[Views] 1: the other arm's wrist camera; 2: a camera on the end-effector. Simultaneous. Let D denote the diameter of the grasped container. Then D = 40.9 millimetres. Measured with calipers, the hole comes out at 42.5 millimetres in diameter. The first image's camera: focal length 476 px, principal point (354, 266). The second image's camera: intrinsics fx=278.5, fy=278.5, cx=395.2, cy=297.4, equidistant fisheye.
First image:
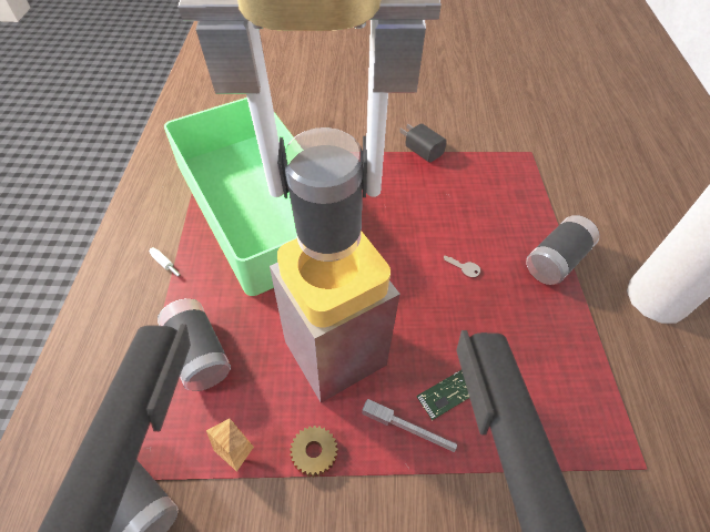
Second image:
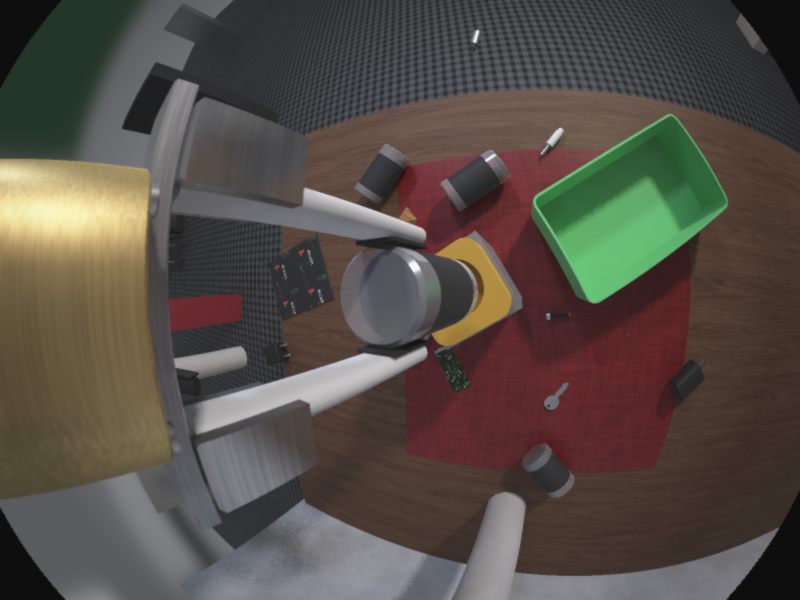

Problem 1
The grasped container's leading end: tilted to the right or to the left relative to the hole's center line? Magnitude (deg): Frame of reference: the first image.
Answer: Right, 1 deg

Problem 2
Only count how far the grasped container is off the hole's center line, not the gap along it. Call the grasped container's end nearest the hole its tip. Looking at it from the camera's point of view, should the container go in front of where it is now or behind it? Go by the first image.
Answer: front

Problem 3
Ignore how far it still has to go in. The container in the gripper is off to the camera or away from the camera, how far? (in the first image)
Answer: Away from the camera, 2 mm.

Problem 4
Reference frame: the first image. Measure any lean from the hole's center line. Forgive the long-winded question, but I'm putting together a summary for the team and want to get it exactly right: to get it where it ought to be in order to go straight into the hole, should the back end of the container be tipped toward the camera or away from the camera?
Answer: Away

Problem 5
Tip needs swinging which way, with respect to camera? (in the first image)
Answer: Toward the camera.
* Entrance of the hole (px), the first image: (328, 263)
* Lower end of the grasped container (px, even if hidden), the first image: (329, 235)
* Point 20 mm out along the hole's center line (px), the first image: (328, 245)
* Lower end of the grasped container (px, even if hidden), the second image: (446, 291)
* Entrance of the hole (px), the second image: (454, 288)
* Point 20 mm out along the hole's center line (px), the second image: (447, 289)
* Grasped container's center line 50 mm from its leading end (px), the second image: (407, 294)
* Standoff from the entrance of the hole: 28 mm
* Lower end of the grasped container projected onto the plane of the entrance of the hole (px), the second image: (456, 289)
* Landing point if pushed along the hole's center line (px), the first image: (330, 261)
